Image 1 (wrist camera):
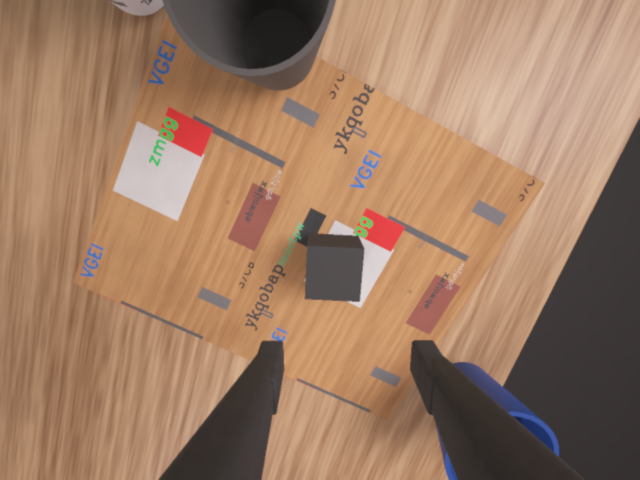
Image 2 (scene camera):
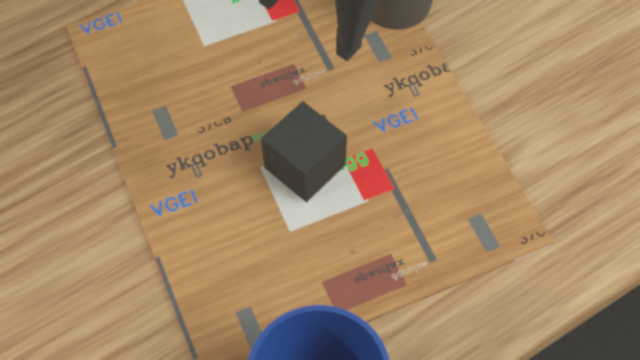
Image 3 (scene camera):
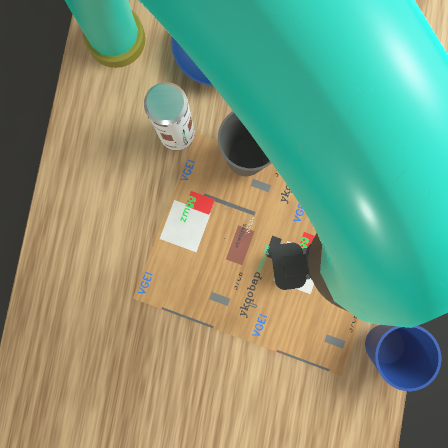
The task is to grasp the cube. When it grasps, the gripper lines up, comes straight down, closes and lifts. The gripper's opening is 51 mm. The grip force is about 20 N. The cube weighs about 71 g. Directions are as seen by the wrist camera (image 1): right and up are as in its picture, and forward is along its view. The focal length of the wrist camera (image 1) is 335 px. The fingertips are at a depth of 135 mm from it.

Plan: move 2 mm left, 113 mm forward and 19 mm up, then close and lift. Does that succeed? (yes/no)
no
